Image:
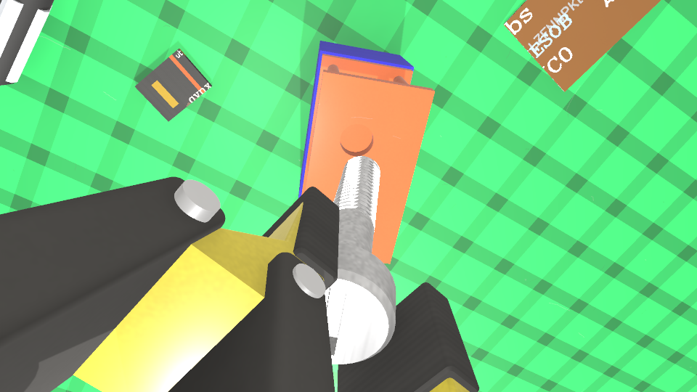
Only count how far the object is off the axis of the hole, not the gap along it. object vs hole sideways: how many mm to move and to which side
0.9 mm, right

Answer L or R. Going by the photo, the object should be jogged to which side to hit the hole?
R

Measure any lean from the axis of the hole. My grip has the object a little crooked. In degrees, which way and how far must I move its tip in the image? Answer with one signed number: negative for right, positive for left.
10°

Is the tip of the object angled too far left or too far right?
Too far right

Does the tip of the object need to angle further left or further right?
Further left

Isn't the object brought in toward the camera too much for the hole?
No

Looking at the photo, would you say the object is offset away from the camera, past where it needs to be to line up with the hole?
Yes

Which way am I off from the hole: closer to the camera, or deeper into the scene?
Deeper into the scene.
